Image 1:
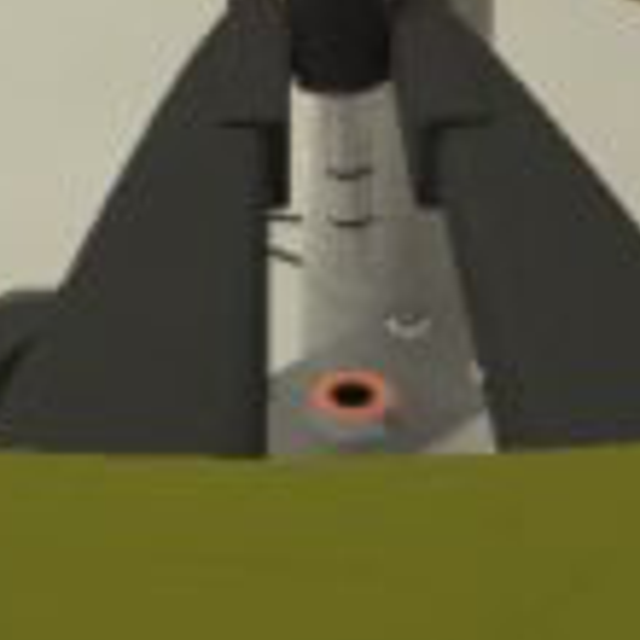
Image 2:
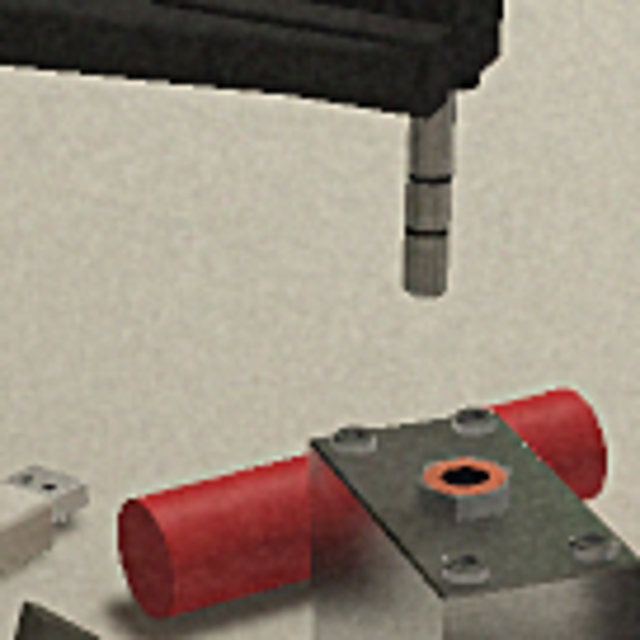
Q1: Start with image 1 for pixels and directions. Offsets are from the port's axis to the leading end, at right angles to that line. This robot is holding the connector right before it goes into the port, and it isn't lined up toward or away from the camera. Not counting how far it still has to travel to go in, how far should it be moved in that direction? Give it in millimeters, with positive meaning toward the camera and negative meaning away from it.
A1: -5.9 mm
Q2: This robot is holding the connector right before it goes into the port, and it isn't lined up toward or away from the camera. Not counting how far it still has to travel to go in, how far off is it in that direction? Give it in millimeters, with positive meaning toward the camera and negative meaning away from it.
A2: +5.9 mm
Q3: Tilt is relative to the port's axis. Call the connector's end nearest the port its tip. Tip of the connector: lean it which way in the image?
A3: Left
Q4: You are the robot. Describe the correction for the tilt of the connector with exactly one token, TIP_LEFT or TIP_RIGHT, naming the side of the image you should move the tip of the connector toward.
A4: TIP_LEFT
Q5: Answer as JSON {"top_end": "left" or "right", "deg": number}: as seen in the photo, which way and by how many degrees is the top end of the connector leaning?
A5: {"top_end": "left", "deg": 5}
